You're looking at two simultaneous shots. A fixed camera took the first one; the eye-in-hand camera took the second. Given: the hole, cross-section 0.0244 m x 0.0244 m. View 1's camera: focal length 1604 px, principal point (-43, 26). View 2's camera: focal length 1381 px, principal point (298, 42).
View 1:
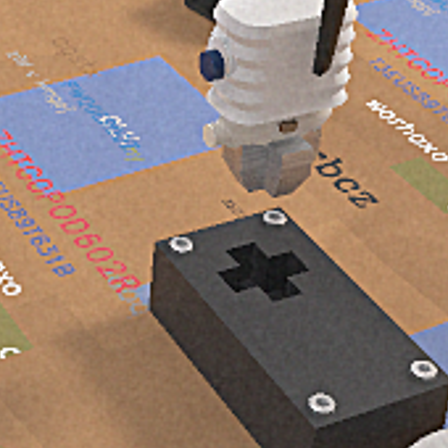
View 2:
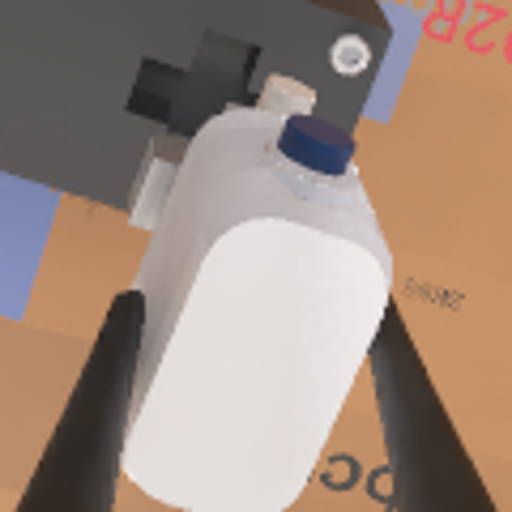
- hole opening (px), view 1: (263, 271)
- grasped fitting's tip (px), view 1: (267, 181)
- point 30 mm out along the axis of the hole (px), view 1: (275, 184)
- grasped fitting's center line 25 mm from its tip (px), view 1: (276, 101)
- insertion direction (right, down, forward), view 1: [-0.01, 0.86, 0.51]
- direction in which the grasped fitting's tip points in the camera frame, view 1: [0.00, 0.88, 0.47]
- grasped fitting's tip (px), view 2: (223, 171)
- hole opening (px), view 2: (207, 108)
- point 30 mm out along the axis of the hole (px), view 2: (209, 175)
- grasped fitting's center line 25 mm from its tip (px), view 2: (236, 250)
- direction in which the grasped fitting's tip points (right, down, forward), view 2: [-0.11, -0.29, 0.95]
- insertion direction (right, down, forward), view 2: [-0.07, -0.26, 0.96]
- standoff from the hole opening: 30.3 mm
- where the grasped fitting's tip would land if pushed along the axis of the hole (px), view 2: (220, 103)
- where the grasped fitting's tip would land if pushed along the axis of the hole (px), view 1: (256, 269)
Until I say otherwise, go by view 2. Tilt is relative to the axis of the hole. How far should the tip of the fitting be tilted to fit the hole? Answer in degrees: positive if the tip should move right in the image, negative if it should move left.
+2°
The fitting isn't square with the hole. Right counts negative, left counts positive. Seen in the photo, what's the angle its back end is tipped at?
-2°
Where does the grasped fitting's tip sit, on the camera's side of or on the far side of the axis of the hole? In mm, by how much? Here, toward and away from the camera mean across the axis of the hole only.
0.6 mm to the camera's side
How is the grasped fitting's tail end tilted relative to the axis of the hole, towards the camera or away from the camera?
away
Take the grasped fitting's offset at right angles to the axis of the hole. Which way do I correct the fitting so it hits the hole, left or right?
left
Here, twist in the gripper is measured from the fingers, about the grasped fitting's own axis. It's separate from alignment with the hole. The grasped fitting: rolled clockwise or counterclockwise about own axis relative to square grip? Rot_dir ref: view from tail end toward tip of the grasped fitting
clockwise
